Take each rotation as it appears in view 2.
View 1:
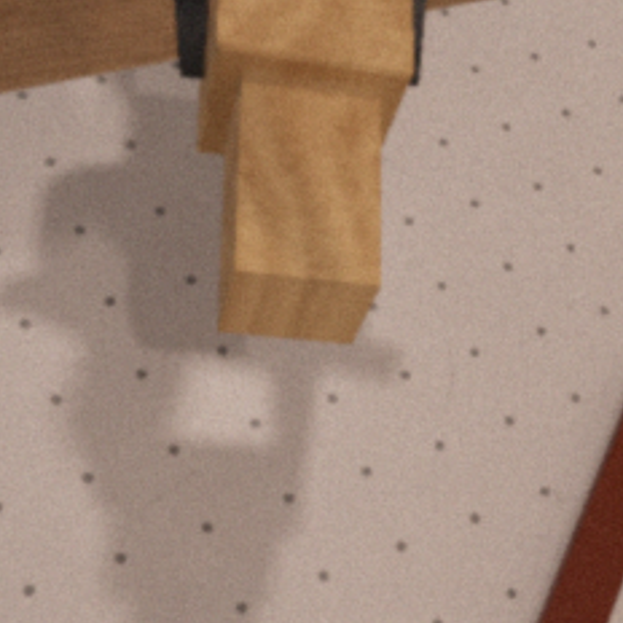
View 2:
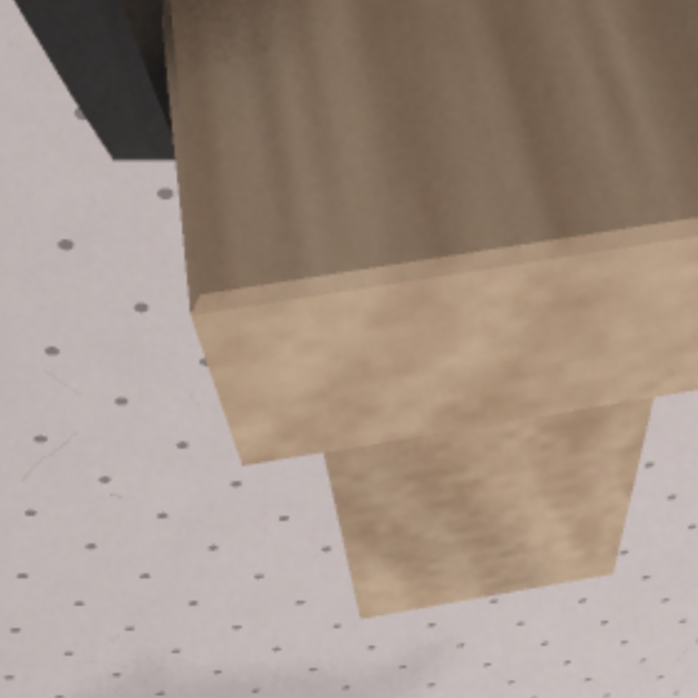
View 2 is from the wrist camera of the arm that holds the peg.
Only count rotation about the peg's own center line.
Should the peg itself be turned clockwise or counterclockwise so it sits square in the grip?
clockwise
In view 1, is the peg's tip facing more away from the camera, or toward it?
toward
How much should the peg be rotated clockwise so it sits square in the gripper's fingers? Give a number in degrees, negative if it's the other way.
11
